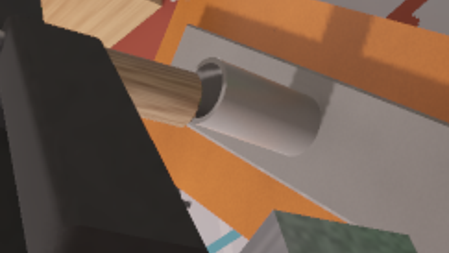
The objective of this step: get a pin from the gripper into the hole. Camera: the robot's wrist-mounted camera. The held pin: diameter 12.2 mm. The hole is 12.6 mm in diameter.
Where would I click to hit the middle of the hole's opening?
(203, 90)
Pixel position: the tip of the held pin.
(189, 100)
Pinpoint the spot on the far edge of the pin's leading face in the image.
(180, 96)
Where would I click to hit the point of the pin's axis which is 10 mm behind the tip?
(148, 89)
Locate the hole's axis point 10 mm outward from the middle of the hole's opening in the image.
(167, 76)
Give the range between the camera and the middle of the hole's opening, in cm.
17.3 cm
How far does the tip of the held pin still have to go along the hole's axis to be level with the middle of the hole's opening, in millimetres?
3 mm
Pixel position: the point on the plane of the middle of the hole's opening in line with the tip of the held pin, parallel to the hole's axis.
(201, 104)
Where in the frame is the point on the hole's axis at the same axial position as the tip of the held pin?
(192, 85)
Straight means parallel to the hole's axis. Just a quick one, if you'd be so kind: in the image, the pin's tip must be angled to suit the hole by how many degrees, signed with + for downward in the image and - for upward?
+4.7°
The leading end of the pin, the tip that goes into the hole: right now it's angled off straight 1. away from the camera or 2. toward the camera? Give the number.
2
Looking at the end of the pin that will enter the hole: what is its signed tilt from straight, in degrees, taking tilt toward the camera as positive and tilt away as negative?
8.9°
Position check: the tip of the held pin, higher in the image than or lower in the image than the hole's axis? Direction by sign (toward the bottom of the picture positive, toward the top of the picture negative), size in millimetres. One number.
3
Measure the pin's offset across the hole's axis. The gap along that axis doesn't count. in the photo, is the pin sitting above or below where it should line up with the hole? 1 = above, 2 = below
2
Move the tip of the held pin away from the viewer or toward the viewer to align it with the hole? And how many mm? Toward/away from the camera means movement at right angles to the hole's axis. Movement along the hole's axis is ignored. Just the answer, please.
Away, 1 mm
